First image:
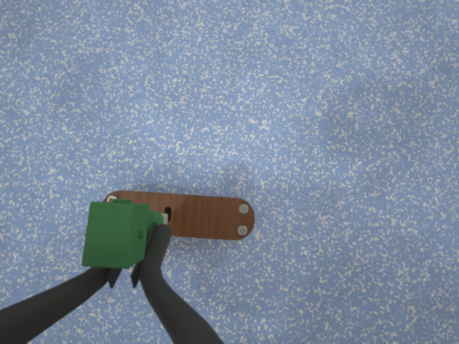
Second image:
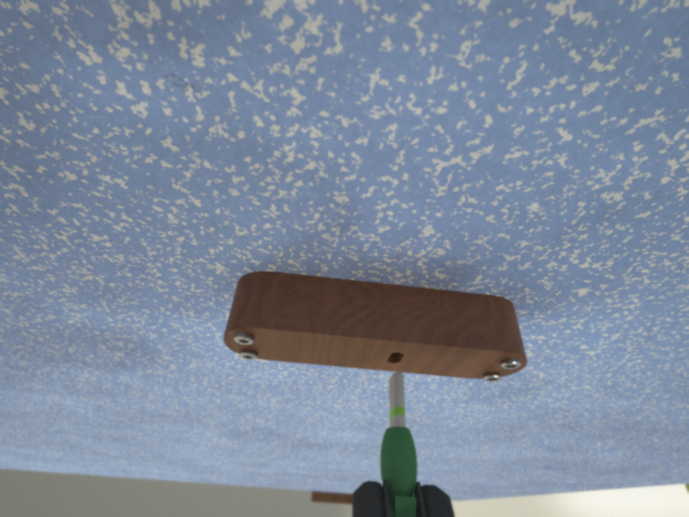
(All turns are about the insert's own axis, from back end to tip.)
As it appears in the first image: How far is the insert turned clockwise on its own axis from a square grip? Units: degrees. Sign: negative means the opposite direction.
4
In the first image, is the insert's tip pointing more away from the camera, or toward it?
away
